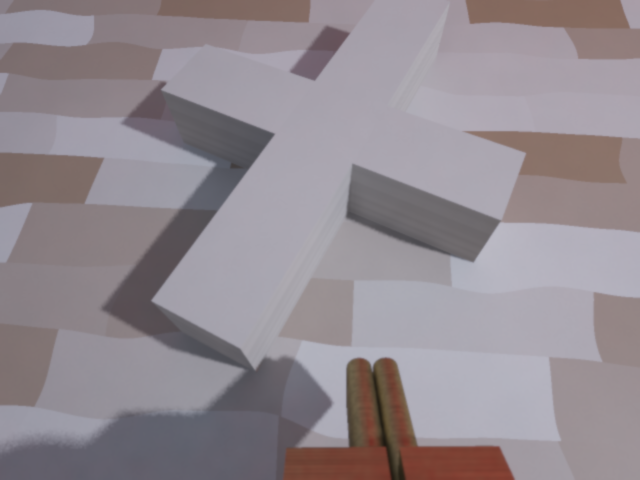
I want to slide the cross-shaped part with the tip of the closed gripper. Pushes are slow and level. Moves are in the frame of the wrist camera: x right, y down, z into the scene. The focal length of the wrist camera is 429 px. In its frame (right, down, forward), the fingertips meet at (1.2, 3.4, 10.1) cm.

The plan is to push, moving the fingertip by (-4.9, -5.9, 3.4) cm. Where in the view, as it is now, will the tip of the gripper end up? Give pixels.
(201, 159)

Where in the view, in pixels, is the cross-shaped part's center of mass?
(332, 147)

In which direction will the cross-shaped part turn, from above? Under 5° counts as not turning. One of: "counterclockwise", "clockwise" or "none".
clockwise

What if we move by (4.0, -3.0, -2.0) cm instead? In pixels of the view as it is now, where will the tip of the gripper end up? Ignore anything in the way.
(598, 263)

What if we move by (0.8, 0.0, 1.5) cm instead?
(393, 366)

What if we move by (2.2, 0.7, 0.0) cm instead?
(465, 417)

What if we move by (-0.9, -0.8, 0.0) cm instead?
(334, 352)
